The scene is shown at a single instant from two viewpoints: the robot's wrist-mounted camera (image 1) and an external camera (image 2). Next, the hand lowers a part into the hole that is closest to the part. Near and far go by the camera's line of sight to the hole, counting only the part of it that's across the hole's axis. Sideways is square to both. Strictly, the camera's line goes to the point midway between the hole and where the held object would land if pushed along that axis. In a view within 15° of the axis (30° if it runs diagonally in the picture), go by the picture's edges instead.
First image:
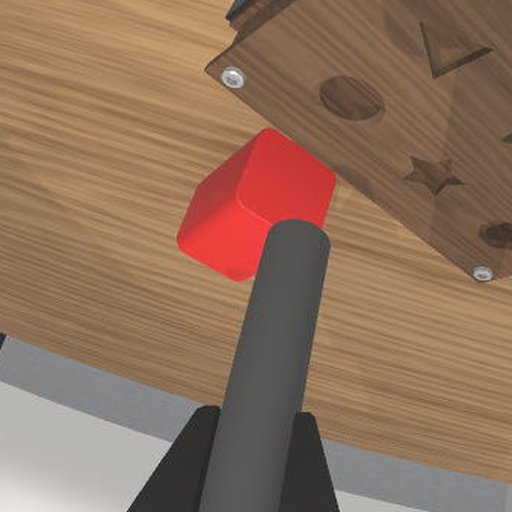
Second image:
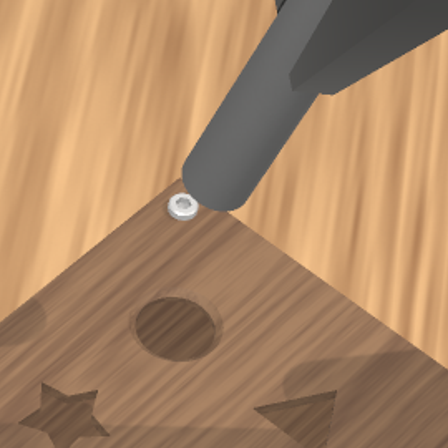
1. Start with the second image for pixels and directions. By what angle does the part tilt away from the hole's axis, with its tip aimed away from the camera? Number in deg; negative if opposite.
4
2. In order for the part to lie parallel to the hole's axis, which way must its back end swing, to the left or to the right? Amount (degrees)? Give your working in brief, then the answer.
Tip at [213, 184]
30 mm back along its center line: [279, 83]
If it were straight, that would be at [234, 62]
The difference has a component of 48.0 px to the right
At about 6.23 px/mm, that's 48.0 / 6.23 = 7.7 mm
Its back end leans asin(7.7 / 30) = 15° that way, so its tip points to the left
Final answer: Left, 15°
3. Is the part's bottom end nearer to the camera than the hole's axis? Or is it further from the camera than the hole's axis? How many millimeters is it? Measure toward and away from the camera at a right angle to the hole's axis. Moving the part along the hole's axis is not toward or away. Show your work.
The second image: tip at [213, 184], hole at [175, 323]
The first image: tip at [299, 238], hole at [348, 103]
Let g be the gap along the axis, d the offset away from the second image's camera, and s the offset to the right in the second image
s ≈ 2.4 mm
In the second image it looks 24.3 mm out along the axis: 0.63 g + 0.78 d = 24.3
In the first image it looks -0.8 mm across the axis (right is positive): -1.0 d - 0.03 s = -0.8
Solving: g = 37.7 mm, d = 0.7 mm
Final answer: Further, 0.7 mm
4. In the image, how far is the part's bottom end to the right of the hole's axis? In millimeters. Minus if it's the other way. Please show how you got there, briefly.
Tip at [213, 184], hole at [175, 323]
Gap along the axis ≈ 37.8 mm
Pushed straight in, it lands at [189, 323]
Its miss has a component of 13.5 px to the right
Scale that way ≈ 5.62 px/mm
Offset = 13.5 / 5.62 = 2.4 mm
Final answer: 2.4
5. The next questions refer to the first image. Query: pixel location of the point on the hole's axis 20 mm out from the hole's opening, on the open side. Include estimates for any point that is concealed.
[324, 173]
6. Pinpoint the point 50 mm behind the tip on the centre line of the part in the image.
[248, 477]
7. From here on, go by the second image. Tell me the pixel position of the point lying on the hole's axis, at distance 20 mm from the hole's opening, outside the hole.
[187, 252]
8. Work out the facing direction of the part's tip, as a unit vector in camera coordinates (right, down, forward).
[-0.28, 0.57, 0.77]
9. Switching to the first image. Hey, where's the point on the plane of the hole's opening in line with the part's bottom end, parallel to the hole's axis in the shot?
[347, 95]
